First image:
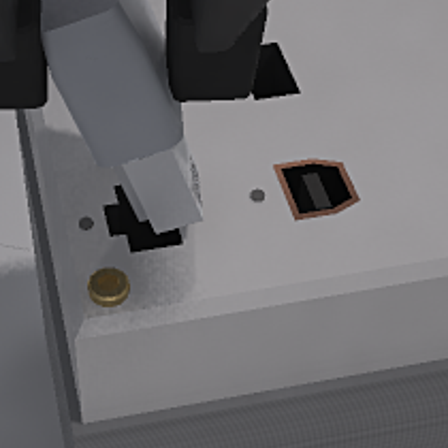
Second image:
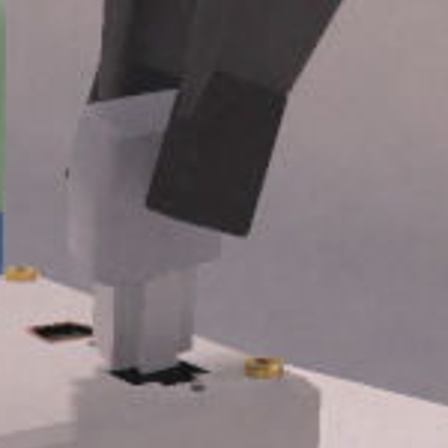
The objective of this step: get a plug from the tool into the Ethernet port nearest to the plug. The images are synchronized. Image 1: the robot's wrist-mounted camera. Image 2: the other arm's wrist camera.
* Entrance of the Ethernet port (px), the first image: [147, 214]
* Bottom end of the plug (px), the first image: [178, 199]
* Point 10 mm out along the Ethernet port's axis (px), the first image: [147, 165]
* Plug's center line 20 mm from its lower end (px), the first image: [125, 87]
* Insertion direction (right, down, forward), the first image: [0.04, 0.69, 0.72]
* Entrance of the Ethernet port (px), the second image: [158, 372]
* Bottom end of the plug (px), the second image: [142, 348]
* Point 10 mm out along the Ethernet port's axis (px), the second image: [160, 297]
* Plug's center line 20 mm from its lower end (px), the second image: [147, 219]
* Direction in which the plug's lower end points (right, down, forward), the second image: [-0.06, 0.89, 0.45]
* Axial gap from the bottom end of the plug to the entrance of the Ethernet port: 2.2 mm
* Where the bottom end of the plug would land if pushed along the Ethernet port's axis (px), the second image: [141, 364]
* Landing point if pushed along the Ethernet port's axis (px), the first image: [177, 210]
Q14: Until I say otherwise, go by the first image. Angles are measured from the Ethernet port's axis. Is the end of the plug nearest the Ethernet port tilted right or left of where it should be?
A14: right
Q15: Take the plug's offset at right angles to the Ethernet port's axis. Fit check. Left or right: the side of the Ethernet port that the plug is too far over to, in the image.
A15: Right
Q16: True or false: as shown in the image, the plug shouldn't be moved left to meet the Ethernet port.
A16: False
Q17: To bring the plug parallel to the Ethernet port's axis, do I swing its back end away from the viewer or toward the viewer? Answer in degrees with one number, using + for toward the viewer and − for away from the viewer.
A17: 7
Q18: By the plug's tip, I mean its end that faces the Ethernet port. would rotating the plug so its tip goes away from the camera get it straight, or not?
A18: yes
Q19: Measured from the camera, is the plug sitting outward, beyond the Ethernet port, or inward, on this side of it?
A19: Outward
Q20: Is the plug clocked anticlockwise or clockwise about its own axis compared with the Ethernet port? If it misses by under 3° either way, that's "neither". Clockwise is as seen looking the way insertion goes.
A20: Clockwise
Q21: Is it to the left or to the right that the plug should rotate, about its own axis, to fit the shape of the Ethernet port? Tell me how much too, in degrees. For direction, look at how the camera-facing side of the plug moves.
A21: Right, 9°
